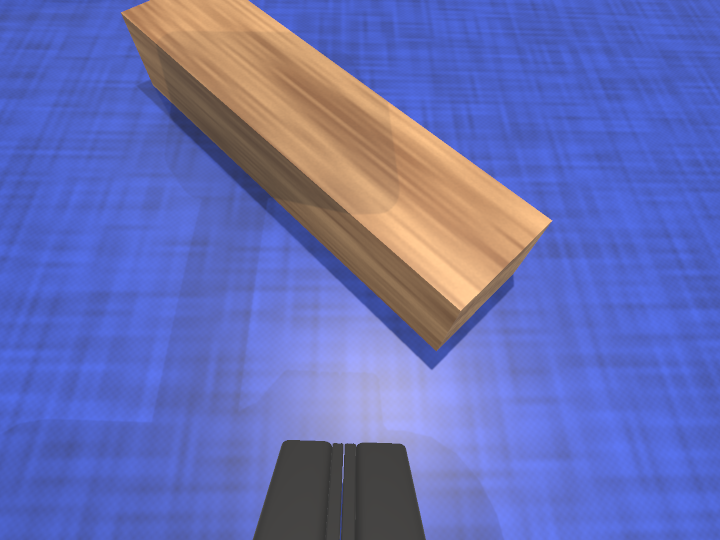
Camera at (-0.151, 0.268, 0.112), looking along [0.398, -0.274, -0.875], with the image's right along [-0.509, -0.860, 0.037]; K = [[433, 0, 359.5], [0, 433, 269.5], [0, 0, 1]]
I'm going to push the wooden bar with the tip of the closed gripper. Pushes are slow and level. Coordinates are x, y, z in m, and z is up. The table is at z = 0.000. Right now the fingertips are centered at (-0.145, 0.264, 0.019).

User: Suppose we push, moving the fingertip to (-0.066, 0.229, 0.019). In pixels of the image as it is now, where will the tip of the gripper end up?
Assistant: (313, 144)

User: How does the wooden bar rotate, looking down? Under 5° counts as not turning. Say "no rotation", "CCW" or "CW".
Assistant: CCW
